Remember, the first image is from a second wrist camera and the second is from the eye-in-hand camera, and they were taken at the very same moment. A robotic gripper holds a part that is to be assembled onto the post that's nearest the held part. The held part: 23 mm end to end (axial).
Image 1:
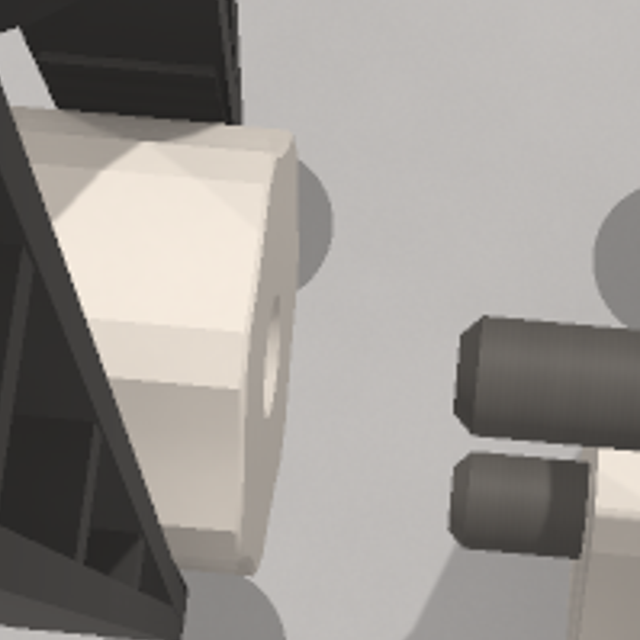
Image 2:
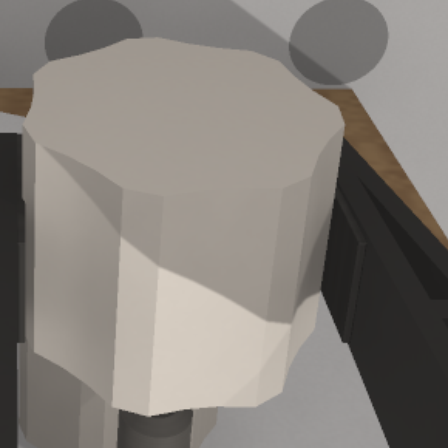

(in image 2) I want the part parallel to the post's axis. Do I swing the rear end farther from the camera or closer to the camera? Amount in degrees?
0 deg
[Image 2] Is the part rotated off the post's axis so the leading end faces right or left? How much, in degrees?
0 deg
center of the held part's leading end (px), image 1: (272, 356)
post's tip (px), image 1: (457, 374)
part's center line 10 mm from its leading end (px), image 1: (115, 342)
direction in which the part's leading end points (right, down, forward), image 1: [1.00, 0.09, -0.02]
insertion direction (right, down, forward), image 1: [1.00, 0.09, -0.03]
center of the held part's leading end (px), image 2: (163, 308)
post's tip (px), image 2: (156, 399)
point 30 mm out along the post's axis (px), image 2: (175, 150)
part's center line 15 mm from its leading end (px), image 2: (172, 180)
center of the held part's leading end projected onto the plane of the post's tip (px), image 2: (156, 399)
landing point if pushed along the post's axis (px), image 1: (457, 373)
